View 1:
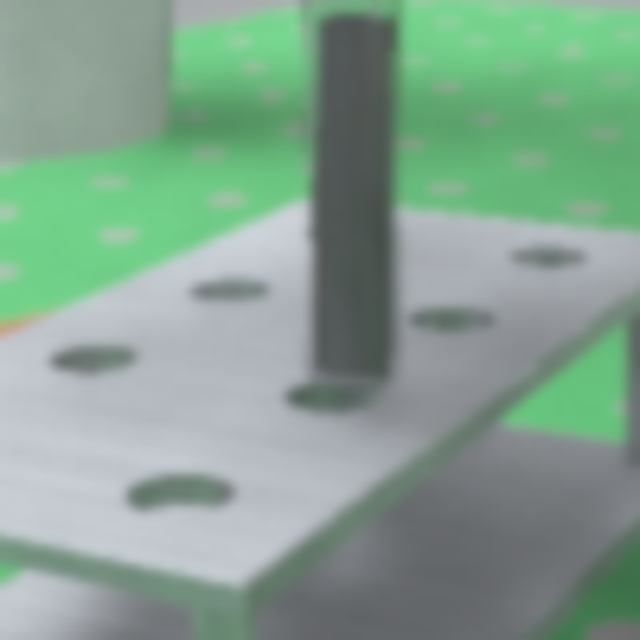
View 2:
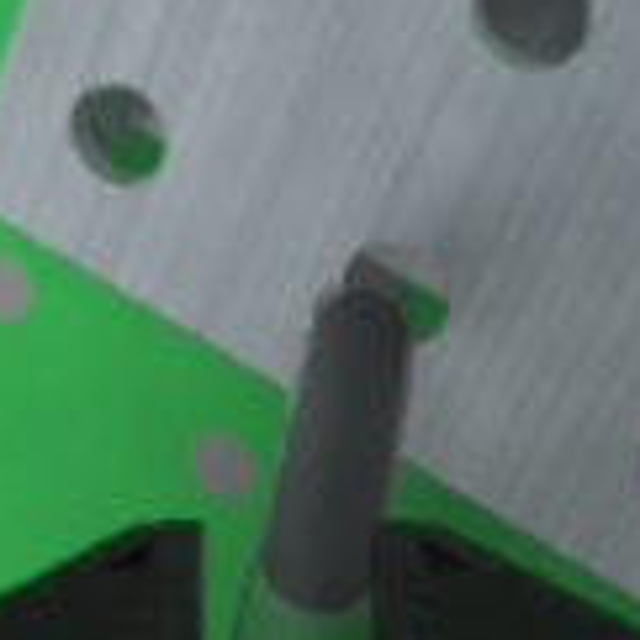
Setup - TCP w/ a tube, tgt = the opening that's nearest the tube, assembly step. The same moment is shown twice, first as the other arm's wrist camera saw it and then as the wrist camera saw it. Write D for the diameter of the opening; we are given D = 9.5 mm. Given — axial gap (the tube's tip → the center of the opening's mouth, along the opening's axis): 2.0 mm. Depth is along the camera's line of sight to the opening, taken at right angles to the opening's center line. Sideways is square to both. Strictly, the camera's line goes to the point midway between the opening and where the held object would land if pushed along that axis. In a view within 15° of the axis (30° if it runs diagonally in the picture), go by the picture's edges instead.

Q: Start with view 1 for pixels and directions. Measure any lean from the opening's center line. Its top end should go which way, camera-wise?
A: Toward the camera.
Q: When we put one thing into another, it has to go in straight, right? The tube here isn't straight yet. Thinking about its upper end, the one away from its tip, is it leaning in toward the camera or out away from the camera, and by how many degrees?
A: Out away from the camera, 15 degrees.
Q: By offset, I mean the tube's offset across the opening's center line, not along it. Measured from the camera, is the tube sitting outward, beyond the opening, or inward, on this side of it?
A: Inward
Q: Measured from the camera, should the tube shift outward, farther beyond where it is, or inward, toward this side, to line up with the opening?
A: Outward
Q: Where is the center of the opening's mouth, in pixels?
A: (332, 395)
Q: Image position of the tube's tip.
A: (351, 383)
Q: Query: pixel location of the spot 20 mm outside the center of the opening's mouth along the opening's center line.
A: (327, 194)
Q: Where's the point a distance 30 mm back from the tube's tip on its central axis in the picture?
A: (355, 69)
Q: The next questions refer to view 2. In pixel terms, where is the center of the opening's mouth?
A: (395, 293)
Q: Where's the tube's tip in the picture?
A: (363, 321)
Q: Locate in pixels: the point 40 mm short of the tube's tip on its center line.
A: (309, 609)
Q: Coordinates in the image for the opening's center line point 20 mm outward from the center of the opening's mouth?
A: (307, 400)
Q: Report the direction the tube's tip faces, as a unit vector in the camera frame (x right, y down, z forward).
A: [0.12, -0.27, 0.96]
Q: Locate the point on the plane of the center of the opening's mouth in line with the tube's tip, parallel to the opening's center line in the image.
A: (371, 312)
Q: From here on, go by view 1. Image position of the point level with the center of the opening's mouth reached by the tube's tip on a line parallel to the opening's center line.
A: (352, 403)
